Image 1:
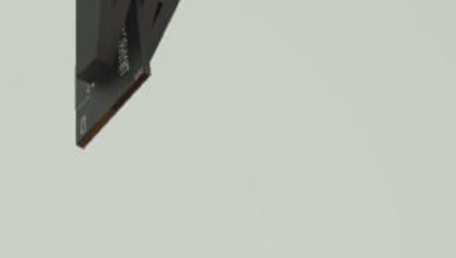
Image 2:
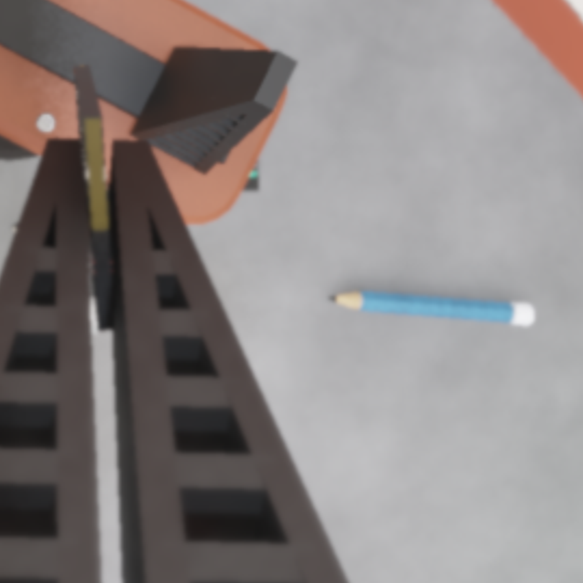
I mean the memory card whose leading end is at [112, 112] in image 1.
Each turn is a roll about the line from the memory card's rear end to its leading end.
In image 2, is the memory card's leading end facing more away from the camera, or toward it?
away
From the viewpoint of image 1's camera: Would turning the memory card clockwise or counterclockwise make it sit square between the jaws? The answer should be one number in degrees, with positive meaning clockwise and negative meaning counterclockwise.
-6
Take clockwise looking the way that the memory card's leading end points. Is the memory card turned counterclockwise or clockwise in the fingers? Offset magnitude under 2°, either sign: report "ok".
counterclockwise
